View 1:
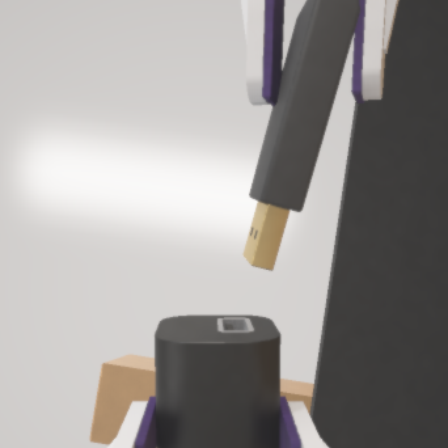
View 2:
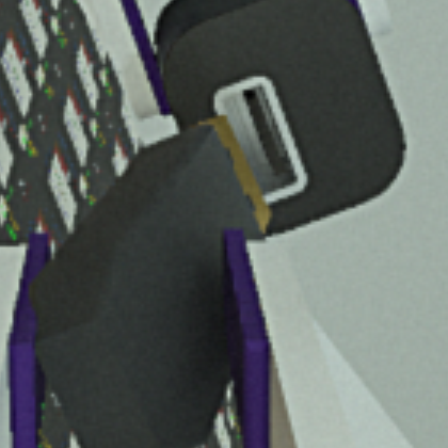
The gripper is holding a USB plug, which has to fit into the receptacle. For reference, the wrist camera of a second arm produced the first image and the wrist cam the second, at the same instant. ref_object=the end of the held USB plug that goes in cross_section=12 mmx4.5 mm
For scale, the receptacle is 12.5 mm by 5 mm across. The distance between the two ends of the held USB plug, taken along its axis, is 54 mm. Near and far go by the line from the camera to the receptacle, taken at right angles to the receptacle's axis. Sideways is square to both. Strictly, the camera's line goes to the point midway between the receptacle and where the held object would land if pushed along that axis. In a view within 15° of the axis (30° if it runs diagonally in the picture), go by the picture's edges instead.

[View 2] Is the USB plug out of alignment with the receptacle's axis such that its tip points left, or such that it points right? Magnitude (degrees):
15 deg right
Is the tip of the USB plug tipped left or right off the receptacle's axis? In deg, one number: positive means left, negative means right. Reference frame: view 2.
-15
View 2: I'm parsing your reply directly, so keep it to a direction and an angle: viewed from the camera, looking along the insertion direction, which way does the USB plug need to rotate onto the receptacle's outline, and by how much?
clockwise 4°
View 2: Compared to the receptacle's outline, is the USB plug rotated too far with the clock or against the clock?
against
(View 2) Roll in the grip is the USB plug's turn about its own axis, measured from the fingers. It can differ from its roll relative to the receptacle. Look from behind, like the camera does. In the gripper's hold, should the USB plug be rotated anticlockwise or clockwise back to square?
It should be rotated clockwise by 24 degrees.
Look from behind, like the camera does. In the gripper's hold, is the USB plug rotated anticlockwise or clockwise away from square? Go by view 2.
It's rotated anticlockwise by 24 degrees.
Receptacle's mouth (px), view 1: (234, 324)
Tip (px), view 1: (256, 263)
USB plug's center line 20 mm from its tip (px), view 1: (284, 164)
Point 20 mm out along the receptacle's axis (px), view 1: (234, 227)
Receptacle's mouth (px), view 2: (260, 140)
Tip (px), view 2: (229, 171)
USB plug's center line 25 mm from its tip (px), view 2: (181, 254)
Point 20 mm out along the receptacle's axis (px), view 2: (282, 190)
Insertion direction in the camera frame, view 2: [-0.01, -0.13, 0.99]
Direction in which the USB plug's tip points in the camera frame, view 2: [0.26, -0.16, 0.95]
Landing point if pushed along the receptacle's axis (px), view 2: (219, 141)
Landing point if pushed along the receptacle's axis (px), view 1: (256, 326)
